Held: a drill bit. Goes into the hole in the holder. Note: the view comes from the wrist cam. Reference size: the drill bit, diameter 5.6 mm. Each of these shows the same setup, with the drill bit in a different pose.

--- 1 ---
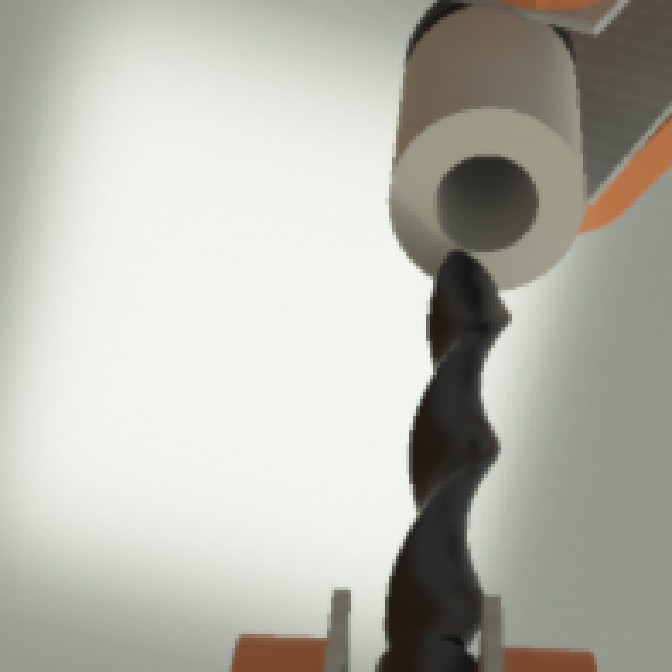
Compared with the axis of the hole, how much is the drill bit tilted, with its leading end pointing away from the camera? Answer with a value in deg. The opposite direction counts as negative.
-3
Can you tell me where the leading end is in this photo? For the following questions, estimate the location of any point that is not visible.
(473, 281)

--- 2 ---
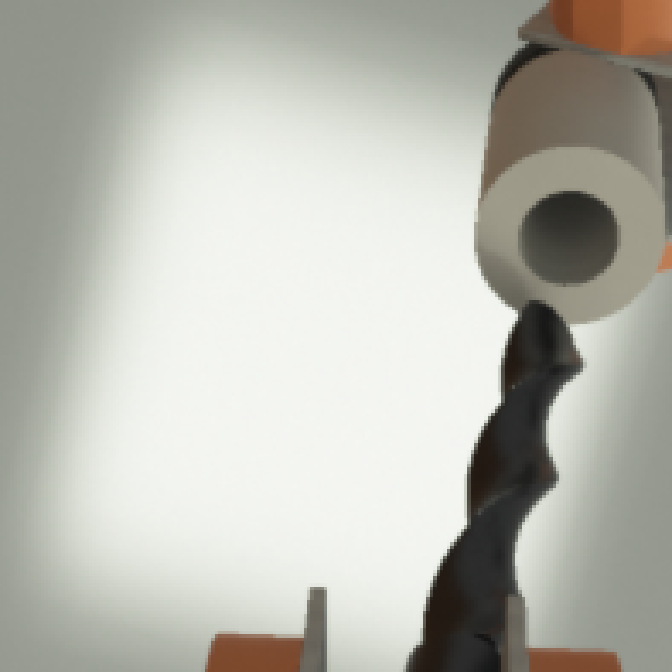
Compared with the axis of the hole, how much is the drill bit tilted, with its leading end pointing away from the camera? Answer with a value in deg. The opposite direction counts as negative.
1
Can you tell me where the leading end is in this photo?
(551, 332)

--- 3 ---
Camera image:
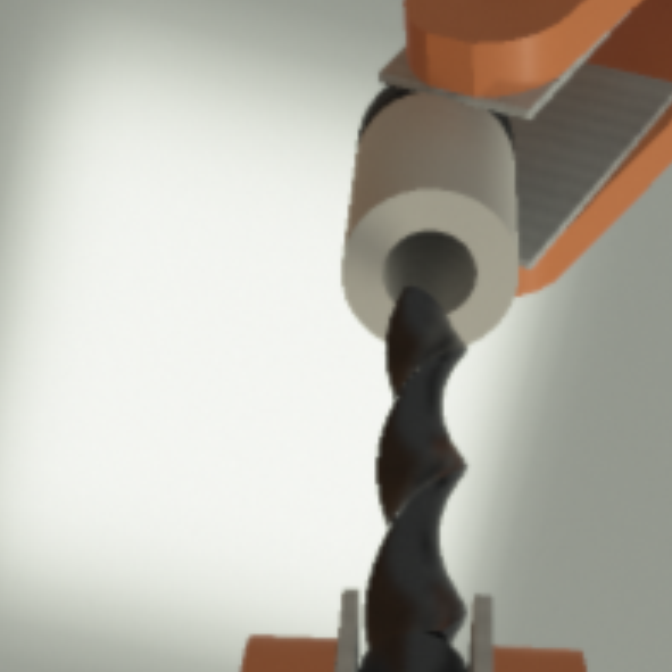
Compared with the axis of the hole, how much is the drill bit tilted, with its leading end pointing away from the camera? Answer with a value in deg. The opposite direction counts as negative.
0
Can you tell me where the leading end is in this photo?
(427, 317)

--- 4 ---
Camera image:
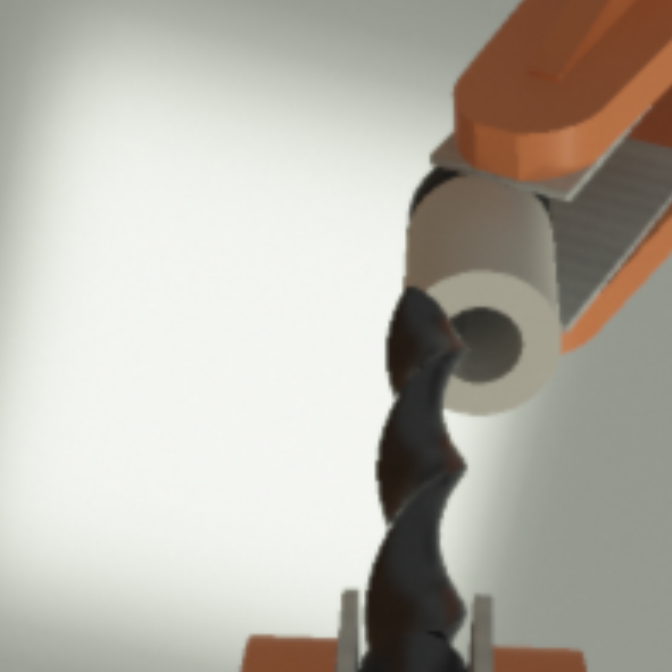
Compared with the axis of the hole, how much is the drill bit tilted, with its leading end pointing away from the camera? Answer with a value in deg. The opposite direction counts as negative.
0
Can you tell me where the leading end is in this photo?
(428, 318)

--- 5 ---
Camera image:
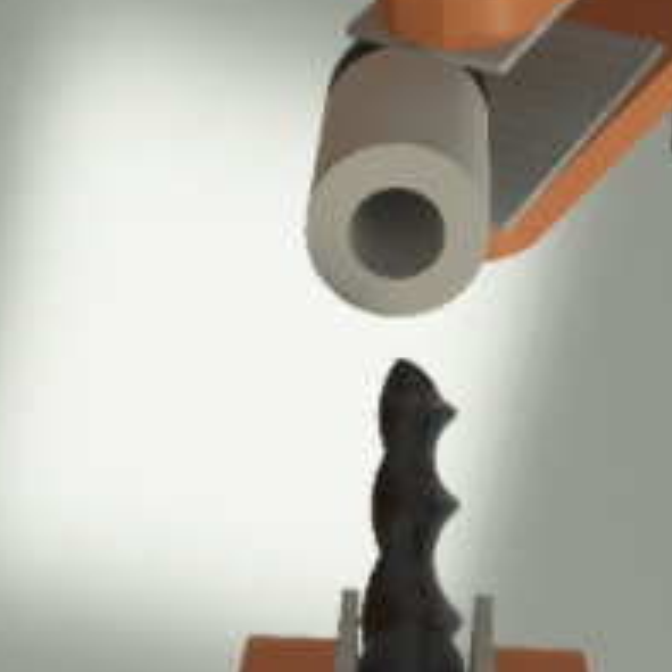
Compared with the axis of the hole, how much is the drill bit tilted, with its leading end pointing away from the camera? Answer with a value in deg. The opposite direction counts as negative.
9
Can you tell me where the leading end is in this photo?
(418, 389)

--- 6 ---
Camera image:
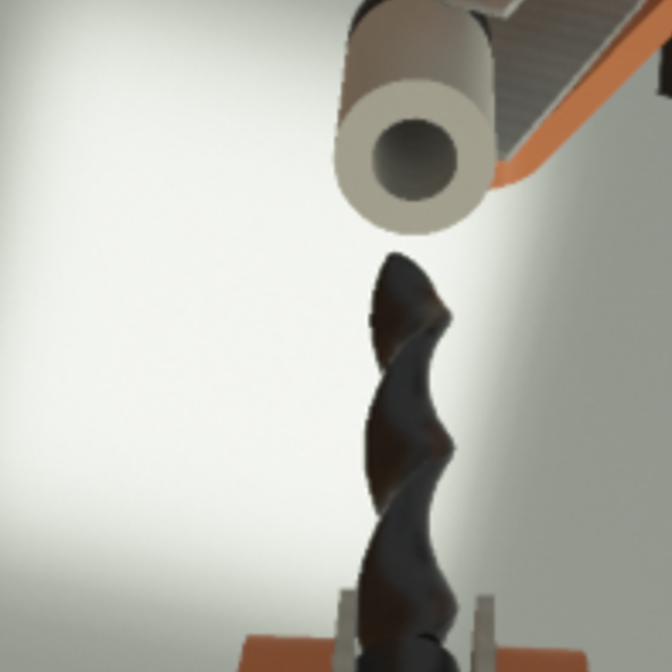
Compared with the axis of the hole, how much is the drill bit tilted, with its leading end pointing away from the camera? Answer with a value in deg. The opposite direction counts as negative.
-2
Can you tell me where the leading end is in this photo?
(411, 282)

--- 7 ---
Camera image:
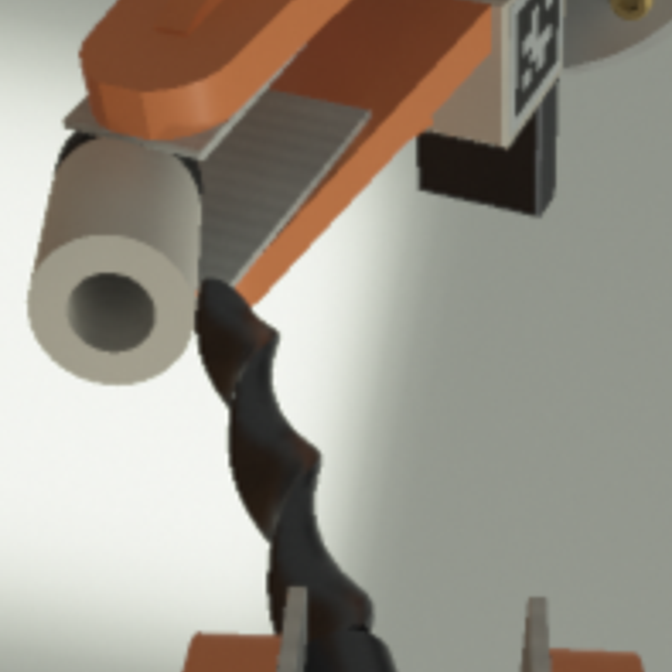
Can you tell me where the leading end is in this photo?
(228, 307)

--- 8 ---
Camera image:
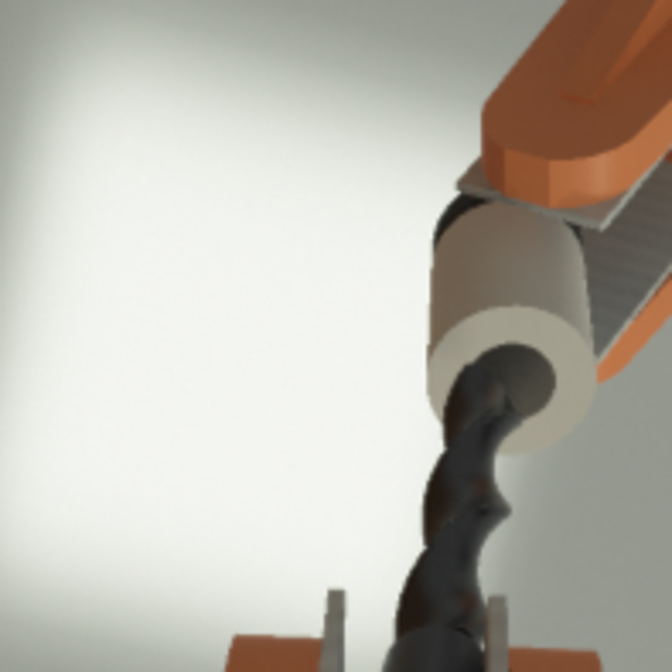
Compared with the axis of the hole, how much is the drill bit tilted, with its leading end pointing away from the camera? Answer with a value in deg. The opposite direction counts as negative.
9
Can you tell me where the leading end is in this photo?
(487, 395)
